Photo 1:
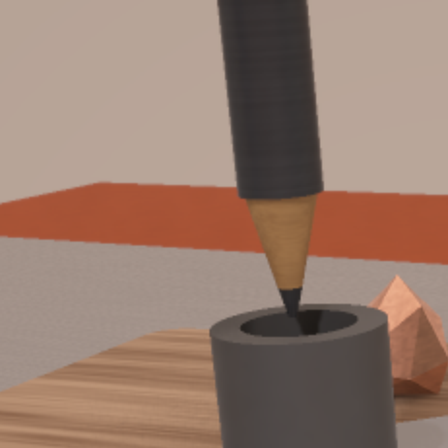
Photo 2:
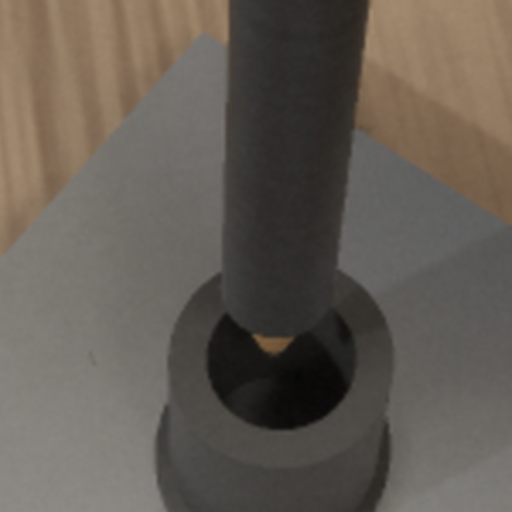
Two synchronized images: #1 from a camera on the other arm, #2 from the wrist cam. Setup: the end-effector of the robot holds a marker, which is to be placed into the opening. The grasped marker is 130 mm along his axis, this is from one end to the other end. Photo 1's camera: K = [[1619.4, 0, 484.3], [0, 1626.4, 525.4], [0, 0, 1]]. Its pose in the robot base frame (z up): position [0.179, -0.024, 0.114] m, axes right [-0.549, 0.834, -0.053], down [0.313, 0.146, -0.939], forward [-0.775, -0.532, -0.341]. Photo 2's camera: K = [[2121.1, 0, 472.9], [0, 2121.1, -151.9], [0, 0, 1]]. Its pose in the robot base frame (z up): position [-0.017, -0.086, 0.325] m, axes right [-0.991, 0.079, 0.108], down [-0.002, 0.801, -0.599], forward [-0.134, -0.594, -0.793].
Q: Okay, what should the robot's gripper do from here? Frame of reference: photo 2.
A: It's lined up and straight, so guide it straight in.
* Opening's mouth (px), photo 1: (299, 323)
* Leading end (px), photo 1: (293, 316)
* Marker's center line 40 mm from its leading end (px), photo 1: (269, 73)
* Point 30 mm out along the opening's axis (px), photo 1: (282, 144)
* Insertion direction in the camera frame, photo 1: [0.05, 0.94, 0.34]
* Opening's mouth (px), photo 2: (281, 358)
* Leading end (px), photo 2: (272, 353)
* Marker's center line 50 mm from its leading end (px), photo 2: (286, 176)
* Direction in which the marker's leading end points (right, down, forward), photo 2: [-0.11, 0.60, 0.79]
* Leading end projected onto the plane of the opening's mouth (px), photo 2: (272, 357)
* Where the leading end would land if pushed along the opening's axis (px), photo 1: (293, 324)
